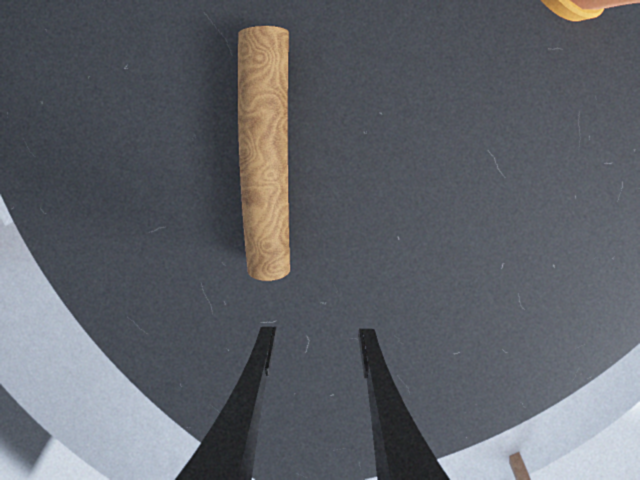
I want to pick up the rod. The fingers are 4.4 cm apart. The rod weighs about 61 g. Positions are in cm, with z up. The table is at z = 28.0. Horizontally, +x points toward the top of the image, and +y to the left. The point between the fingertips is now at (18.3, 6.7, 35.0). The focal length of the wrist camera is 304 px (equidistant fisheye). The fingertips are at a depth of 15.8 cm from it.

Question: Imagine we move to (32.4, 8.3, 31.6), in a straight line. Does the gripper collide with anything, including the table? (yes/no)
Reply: no

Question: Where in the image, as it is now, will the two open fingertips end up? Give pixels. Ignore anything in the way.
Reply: (244, 56) and (330, 54)

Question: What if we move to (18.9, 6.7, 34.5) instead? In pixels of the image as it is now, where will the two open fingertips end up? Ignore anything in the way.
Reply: (277, 316) and (358, 317)

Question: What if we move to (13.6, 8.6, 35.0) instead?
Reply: (253, 382) and (322, 386)
